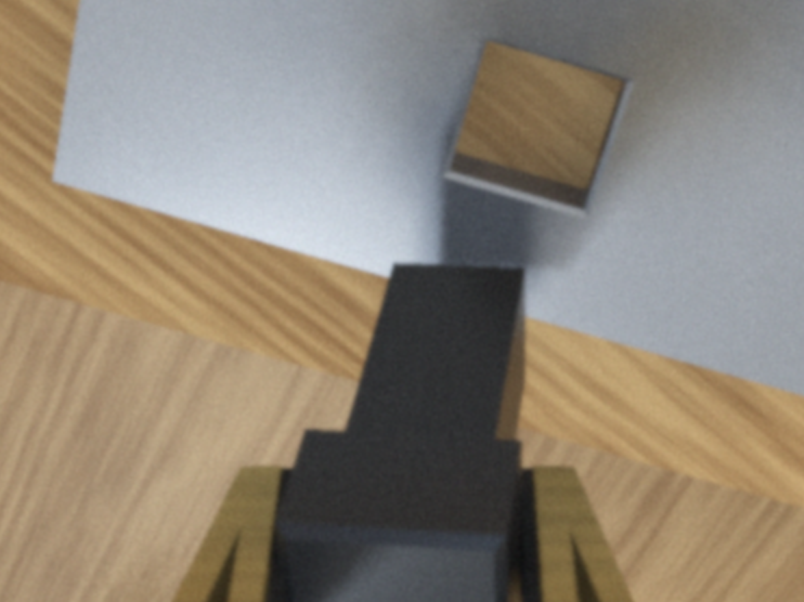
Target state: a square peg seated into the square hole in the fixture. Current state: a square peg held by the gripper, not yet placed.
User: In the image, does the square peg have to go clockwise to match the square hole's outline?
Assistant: Yes.

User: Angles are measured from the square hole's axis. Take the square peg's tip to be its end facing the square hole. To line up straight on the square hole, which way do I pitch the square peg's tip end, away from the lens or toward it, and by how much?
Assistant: Away from the lens, 6.3°

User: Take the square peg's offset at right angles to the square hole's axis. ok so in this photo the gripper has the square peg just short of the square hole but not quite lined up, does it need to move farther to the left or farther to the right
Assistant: farther to the right

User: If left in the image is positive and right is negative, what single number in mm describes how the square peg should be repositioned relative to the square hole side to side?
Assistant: -4.2 mm

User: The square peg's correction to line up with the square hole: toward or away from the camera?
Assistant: Toward

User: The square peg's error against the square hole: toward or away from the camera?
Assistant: Away

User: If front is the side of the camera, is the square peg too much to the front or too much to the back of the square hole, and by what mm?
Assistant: Too much to the back, 18.8 mm.
